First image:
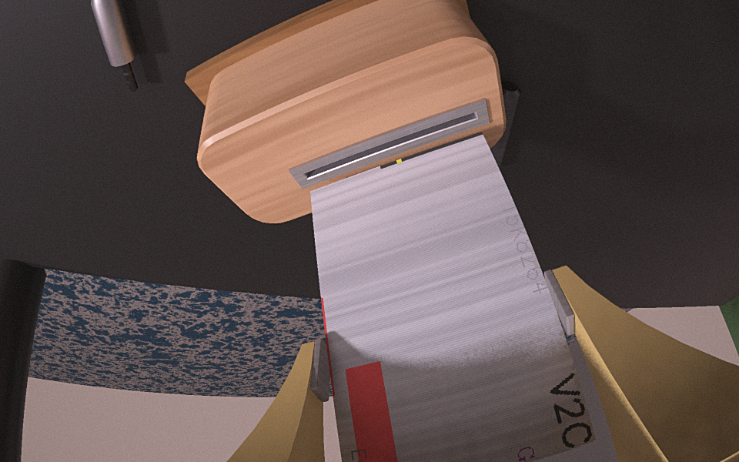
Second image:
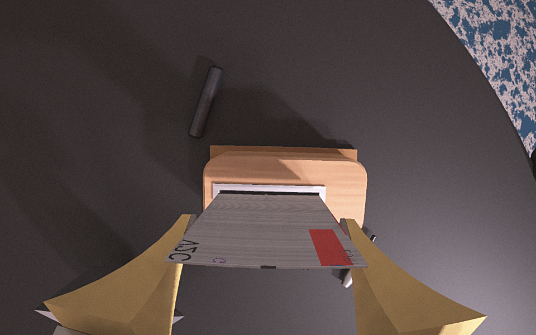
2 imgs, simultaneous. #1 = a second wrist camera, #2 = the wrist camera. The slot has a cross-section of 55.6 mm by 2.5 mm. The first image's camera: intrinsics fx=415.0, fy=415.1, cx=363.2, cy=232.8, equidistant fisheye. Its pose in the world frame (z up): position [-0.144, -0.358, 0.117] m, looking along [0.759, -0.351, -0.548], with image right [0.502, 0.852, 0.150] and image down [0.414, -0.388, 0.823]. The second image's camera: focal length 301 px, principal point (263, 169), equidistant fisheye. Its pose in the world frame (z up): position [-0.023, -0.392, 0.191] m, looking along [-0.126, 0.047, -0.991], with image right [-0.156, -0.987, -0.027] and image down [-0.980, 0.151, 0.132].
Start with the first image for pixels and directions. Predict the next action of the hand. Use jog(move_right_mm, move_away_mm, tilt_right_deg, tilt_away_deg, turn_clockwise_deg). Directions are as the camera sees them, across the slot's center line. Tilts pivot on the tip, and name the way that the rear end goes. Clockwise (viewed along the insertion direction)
jog(-0.1, -0.5, 0, 0, 0)
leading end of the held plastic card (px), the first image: (394, 161)
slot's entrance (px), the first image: (389, 145)
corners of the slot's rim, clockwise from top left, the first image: (304, 174), (475, 112), (477, 118), (307, 178)
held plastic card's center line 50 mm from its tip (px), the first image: (434, 322)
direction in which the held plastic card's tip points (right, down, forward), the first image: [-0.15, -0.83, 0.55]
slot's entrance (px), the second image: (269, 193)
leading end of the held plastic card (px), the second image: (268, 195)
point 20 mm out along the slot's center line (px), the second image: (268, 202)
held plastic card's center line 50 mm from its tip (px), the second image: (267, 224)
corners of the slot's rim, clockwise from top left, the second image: (219, 190), (319, 192), (318, 197), (219, 194)
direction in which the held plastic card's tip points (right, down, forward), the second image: [0.02, -0.13, 0.99]
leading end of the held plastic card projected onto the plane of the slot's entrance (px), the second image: (269, 192)
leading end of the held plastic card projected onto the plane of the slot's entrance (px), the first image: (390, 146)
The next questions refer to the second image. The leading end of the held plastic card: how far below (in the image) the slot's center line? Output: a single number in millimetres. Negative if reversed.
-0.5
